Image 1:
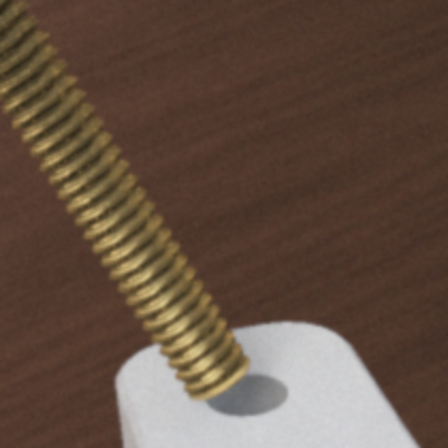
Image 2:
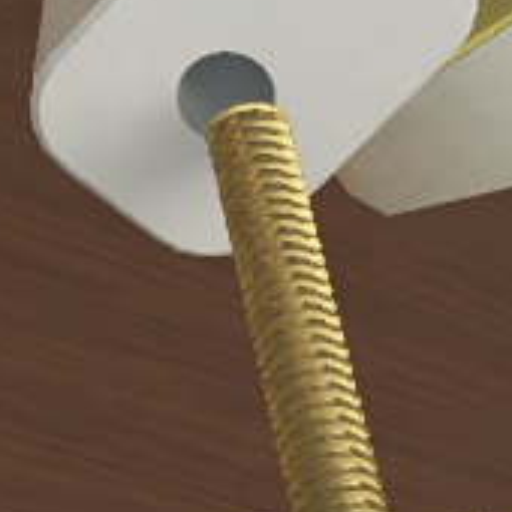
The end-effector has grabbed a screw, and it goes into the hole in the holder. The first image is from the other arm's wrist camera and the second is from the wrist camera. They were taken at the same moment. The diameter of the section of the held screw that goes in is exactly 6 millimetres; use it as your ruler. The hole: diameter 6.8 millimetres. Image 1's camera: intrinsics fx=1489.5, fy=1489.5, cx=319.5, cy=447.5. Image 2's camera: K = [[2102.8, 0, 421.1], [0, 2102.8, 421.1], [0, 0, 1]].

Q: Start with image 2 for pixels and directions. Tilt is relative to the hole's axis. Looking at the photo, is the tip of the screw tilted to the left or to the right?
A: To the left.

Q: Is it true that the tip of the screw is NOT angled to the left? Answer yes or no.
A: no

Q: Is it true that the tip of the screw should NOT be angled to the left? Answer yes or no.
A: yes

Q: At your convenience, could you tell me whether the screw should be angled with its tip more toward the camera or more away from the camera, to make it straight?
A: Away

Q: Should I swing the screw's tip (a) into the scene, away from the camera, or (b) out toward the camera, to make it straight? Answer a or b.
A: a

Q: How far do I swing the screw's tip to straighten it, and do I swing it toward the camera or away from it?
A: 25.8°, away from the camera

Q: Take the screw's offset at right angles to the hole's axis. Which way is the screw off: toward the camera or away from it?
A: Away from the camera, 1.5 mm.

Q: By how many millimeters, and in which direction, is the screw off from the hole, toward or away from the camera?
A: 1.5 mm away from the camera

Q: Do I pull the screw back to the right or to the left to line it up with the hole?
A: left
